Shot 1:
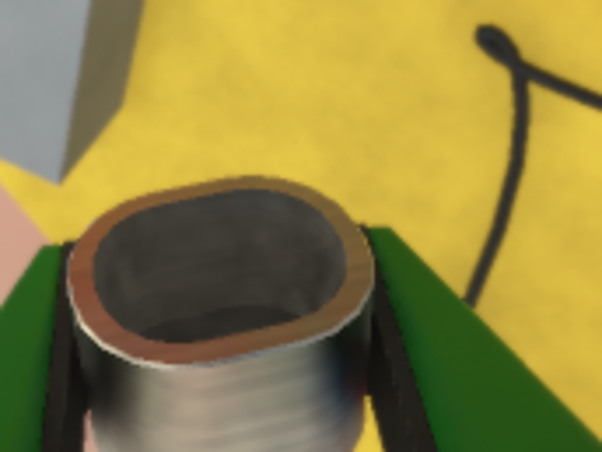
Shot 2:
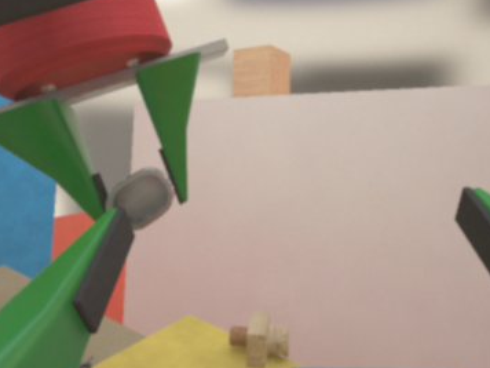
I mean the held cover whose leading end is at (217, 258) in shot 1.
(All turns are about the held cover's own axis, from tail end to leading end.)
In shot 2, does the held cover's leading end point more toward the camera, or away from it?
Toward
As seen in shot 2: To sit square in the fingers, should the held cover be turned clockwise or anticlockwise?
Clockwise
